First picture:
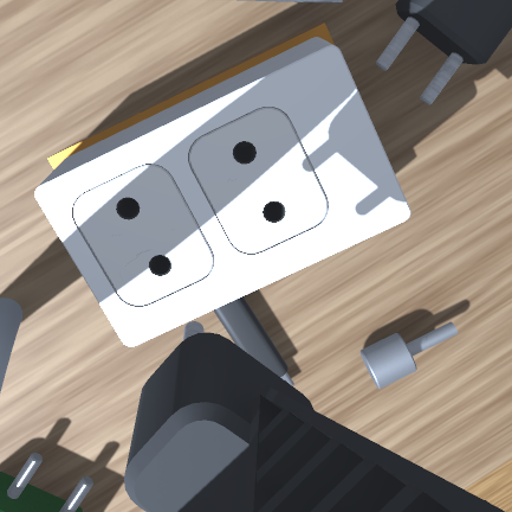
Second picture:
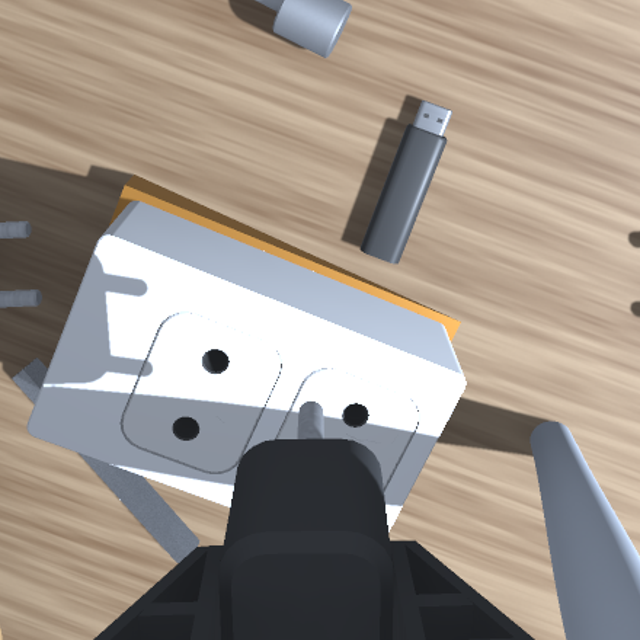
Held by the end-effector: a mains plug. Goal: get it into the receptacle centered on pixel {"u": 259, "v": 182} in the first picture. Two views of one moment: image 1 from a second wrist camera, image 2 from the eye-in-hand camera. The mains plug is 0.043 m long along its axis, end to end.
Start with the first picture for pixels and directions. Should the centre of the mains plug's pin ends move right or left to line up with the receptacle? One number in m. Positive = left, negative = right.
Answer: -0.0108
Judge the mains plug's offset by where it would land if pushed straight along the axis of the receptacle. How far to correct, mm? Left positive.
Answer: -10.8 mm
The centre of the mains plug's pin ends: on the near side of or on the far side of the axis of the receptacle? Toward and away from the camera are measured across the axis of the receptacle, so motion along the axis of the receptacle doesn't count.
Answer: far side
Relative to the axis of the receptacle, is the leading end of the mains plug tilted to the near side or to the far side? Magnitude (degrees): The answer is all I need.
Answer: far side, 1°
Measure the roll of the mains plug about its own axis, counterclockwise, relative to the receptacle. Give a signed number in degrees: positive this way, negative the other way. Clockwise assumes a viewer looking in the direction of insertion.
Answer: 24
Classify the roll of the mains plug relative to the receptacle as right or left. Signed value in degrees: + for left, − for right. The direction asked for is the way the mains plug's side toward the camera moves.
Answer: 24
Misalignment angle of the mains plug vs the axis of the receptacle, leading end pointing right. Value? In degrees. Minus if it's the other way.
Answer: -1
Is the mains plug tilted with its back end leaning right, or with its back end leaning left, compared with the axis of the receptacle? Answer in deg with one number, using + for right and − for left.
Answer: 1
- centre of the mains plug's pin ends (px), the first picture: [227, 353]
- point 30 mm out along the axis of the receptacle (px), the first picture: [265, 219]
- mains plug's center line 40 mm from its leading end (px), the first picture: [230, 483]
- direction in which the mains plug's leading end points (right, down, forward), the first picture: [-0.06, -0.24, 0.97]
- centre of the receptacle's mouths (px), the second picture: [200, 395]
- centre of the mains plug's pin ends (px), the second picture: [311, 457]
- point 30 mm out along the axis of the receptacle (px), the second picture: [180, 469]
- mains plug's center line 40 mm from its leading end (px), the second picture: [307, 626]
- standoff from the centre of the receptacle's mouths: 0.0428 m
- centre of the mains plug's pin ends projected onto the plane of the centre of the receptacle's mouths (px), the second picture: [311, 354]
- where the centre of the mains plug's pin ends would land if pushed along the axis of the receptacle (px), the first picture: [227, 272]
